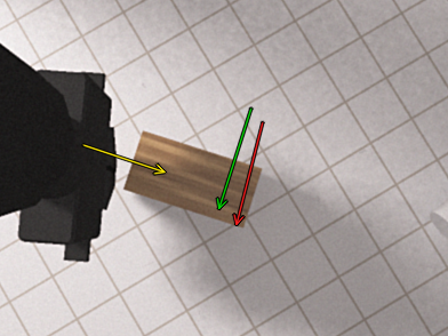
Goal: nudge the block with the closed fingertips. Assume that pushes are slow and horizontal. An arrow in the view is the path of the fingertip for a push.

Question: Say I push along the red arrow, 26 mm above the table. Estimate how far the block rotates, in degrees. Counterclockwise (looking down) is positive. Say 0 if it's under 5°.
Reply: -46
